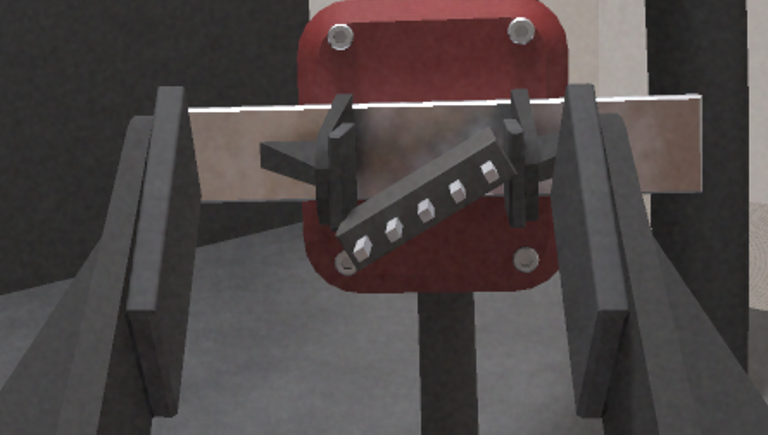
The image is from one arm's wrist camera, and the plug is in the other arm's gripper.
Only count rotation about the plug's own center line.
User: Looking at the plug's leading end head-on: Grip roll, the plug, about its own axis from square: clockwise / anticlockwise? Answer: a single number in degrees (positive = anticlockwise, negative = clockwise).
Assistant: 30
